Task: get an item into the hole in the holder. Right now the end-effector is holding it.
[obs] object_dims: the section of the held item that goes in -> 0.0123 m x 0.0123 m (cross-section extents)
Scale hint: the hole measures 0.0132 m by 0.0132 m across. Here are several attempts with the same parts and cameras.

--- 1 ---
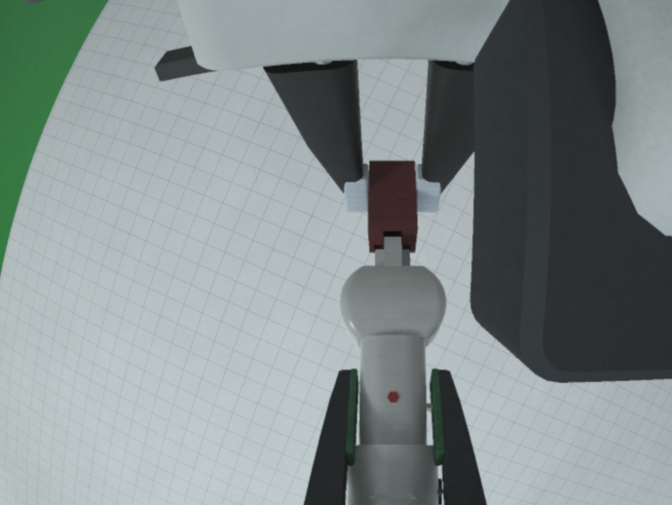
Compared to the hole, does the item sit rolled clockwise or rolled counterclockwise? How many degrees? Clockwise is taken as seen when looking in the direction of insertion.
0°
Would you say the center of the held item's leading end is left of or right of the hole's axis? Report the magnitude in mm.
0 mm

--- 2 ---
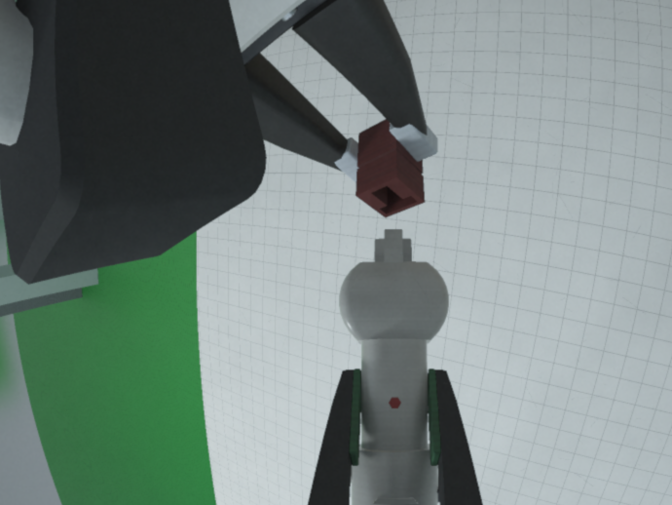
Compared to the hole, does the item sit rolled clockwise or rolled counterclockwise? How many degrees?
36° clockwise
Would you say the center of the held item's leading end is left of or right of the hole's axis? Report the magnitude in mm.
1 mm right

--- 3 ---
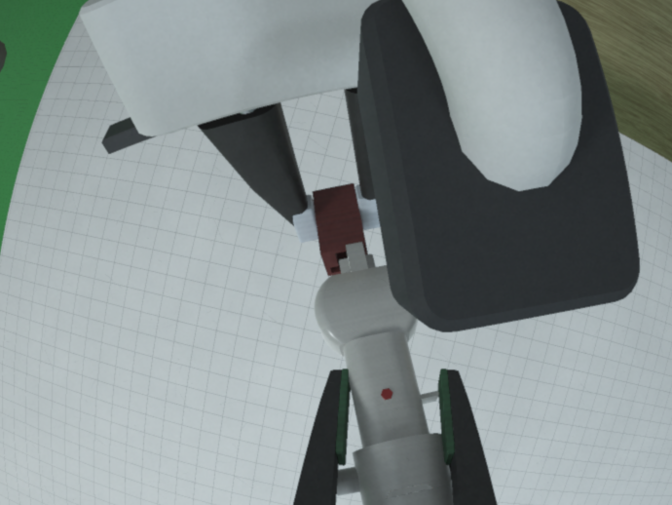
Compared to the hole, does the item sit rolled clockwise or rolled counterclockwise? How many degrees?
2° clockwise
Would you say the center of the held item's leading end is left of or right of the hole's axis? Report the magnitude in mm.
4 mm right

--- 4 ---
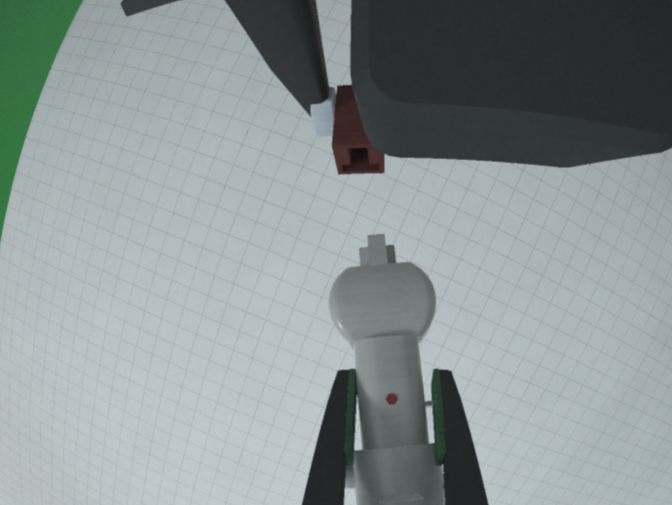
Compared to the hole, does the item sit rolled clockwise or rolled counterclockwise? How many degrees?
2° clockwise
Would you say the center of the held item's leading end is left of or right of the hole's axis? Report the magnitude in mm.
6 mm right

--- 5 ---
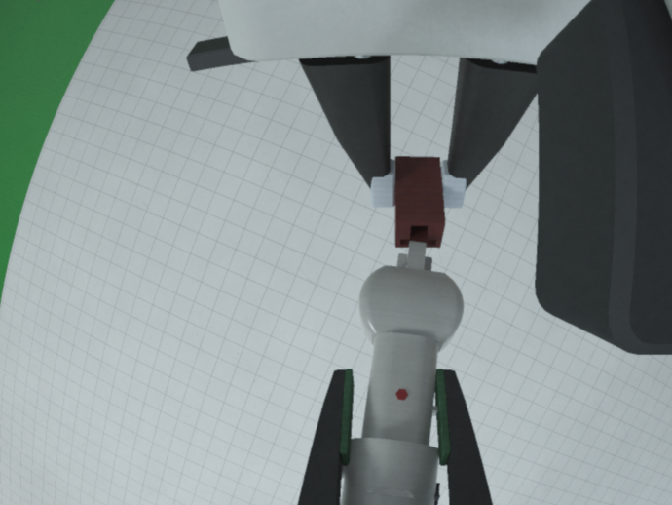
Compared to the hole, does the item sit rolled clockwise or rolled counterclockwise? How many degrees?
2° clockwise
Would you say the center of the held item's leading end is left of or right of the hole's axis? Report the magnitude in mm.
1 mm left

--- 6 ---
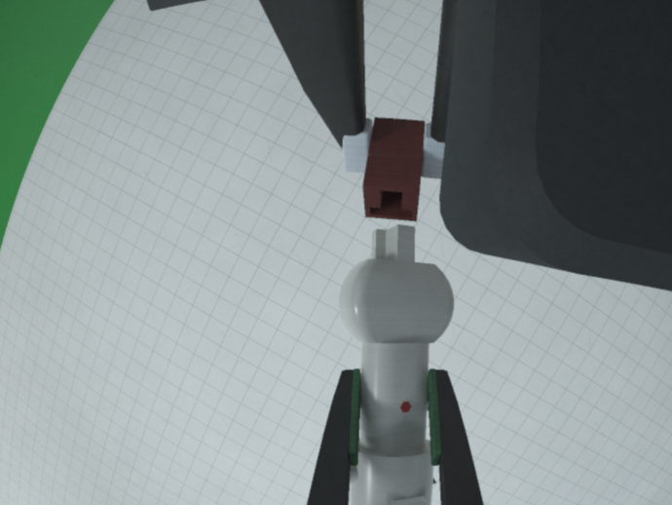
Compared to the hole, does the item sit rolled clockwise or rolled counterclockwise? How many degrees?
25° clockwise
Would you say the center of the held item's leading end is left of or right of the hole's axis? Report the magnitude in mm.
3 mm right

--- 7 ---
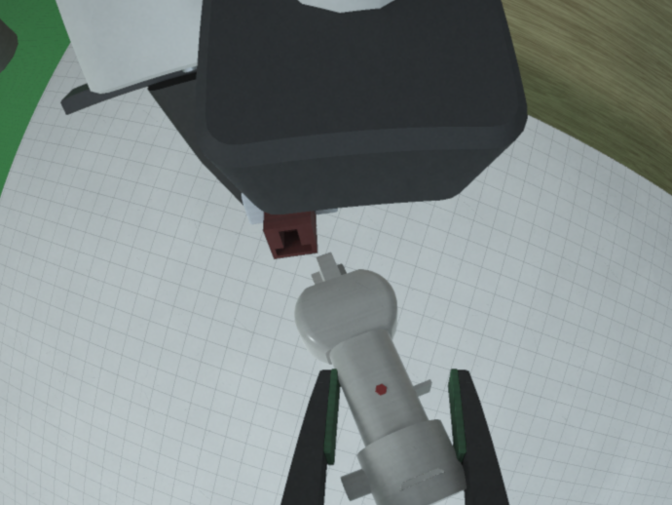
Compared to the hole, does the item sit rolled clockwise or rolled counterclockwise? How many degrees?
0°
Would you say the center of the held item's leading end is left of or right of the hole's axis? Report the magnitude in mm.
12 mm right

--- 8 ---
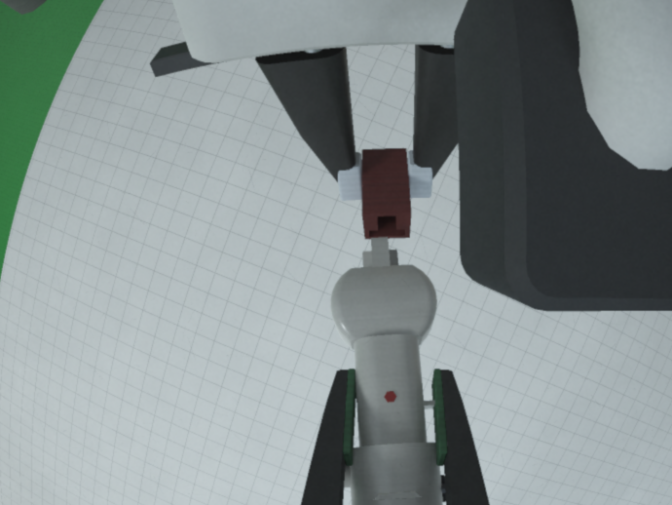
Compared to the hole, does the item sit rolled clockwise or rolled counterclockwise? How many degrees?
1° clockwise
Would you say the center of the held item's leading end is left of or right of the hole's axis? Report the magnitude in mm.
3 mm left
